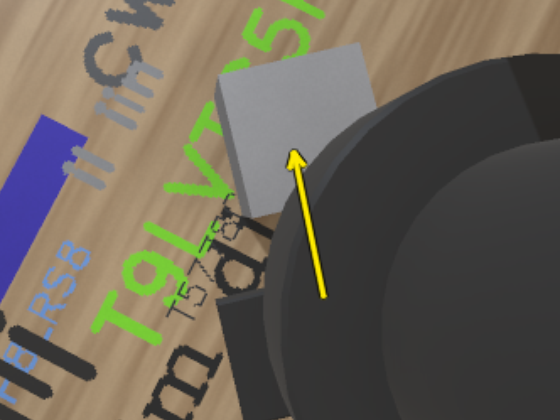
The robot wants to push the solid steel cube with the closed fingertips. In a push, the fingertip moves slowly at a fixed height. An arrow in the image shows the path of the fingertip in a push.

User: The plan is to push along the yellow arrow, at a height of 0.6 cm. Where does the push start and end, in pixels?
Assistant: From (323, 296) to (294, 152)

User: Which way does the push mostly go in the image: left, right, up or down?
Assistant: up

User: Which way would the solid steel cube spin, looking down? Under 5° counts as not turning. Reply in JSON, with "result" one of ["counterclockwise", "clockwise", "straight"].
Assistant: {"result": "straight"}
